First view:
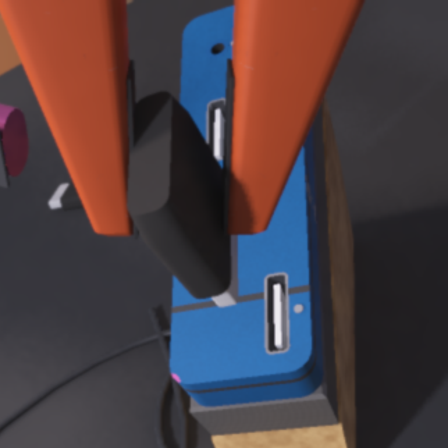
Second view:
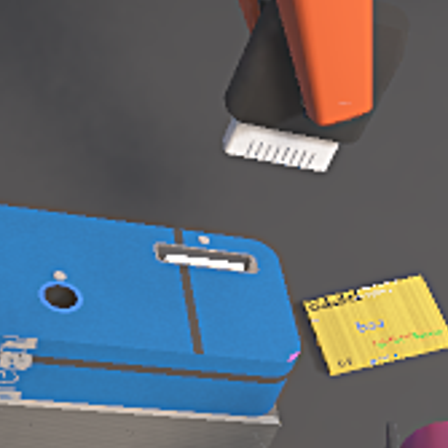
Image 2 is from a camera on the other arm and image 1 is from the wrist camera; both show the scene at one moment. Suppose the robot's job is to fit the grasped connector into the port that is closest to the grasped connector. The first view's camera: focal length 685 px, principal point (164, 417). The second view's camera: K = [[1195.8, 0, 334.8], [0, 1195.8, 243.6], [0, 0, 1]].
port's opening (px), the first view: (276, 312)
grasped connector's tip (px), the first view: (228, 261)
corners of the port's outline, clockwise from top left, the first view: (266, 277), (285, 274), (287, 349), (268, 352)
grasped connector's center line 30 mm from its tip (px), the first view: (158, 163)
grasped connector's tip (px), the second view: (274, 155)
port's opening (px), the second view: (206, 258)
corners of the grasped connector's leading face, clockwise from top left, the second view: (221, 138), (321, 157), (325, 172), (224, 153)
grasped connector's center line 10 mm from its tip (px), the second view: (295, 113)
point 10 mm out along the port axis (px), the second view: (222, 219)
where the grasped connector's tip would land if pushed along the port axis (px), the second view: (226, 271)
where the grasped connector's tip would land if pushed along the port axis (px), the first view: (264, 328)
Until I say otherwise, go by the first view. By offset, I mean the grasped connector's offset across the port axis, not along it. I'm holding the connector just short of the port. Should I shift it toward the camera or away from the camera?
I should shift it away from the camera.
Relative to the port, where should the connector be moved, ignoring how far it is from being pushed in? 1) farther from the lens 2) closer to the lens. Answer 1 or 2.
1
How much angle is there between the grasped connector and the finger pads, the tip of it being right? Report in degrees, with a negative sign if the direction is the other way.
+24.4
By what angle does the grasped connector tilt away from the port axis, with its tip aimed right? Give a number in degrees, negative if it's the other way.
+4.4
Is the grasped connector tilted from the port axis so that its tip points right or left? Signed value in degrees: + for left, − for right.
-4.4
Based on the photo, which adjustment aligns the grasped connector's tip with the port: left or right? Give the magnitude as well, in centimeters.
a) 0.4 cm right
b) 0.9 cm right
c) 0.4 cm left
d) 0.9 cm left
a
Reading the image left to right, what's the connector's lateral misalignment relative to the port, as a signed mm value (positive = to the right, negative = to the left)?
-4 mm
